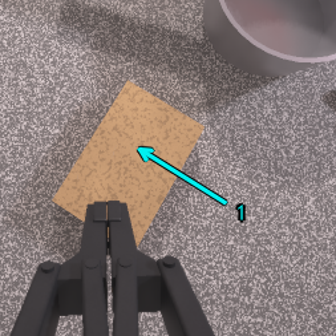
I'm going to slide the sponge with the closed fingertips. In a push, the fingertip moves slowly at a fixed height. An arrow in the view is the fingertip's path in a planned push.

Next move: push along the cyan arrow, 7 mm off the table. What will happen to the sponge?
It slides, and turns counterclockwise by about 15° (seen from above).
